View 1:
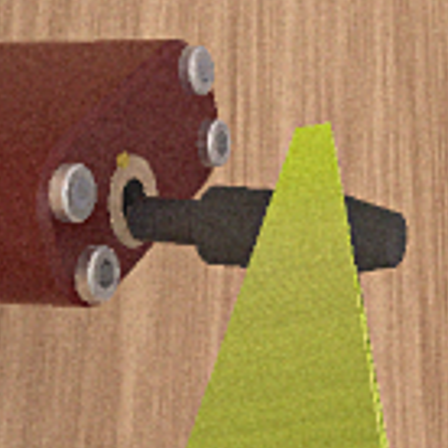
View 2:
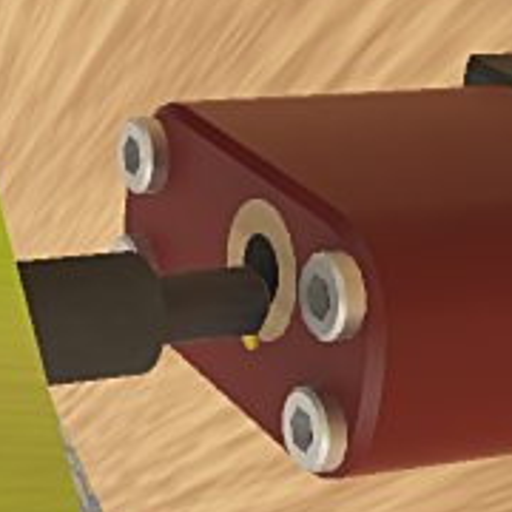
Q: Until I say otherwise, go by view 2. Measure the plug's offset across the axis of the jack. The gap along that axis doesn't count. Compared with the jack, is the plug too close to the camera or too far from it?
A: Too close
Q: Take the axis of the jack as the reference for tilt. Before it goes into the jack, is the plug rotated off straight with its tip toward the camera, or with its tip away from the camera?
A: It's rotated with its tip away from the camera.
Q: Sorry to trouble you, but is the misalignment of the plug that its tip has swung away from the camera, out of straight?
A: Yes
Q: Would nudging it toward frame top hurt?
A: No
